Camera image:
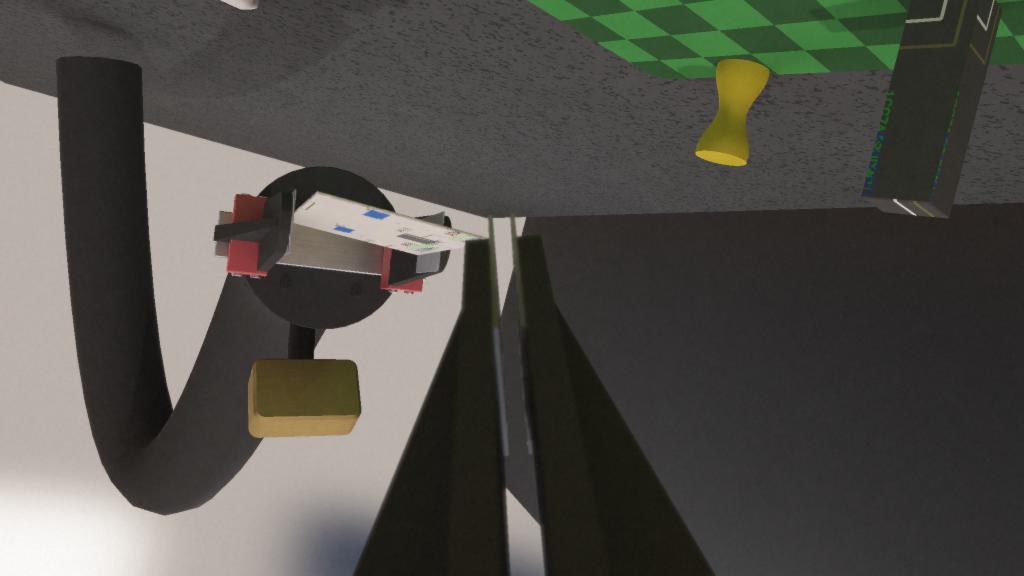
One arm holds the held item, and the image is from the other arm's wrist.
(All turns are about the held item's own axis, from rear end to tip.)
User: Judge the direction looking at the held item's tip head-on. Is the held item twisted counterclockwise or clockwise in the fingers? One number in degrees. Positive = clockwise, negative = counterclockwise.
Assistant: 7
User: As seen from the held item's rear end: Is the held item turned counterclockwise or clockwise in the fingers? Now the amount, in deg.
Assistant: counterclockwise, 7 degrees
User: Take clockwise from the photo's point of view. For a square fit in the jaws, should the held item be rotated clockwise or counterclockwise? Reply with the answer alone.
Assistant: counterclockwise
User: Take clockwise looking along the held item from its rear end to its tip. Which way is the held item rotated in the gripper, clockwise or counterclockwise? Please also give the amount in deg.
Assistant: counterclockwise, 7 degrees
